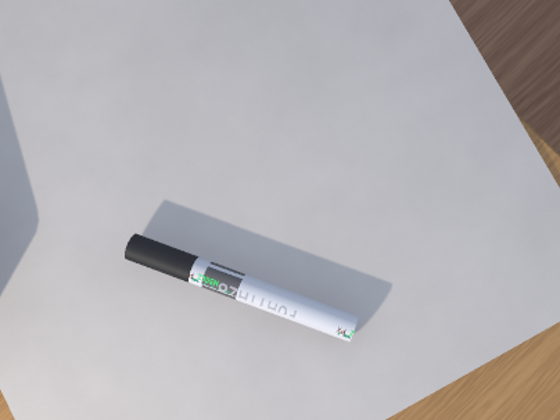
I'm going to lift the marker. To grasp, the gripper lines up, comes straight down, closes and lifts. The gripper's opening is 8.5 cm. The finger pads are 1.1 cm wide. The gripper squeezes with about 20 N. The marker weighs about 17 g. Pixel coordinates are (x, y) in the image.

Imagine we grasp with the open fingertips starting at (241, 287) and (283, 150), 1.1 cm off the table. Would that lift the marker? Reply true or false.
false
